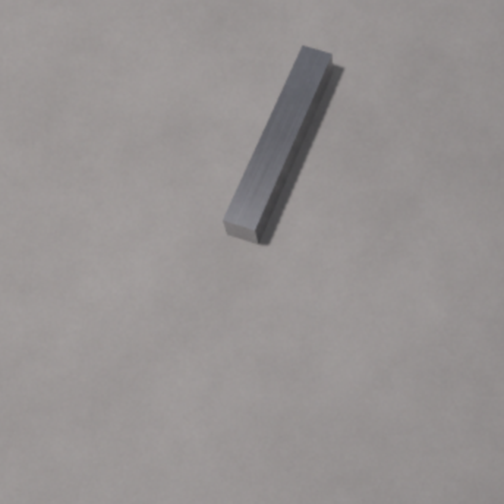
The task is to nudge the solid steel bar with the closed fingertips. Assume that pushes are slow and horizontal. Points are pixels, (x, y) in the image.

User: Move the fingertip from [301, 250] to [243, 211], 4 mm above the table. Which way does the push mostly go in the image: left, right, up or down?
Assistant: left

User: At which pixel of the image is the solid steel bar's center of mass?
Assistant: [281, 141]

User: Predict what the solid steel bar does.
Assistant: It slides, and turns clockwise by about 20° (seen from above).
